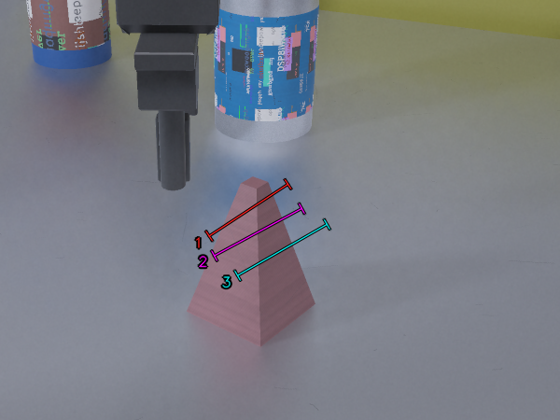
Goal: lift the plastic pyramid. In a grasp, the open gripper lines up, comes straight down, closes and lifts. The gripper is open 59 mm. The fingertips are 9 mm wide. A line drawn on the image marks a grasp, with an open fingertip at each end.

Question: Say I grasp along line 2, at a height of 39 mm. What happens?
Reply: It's held firmly, and lifts cleanly.
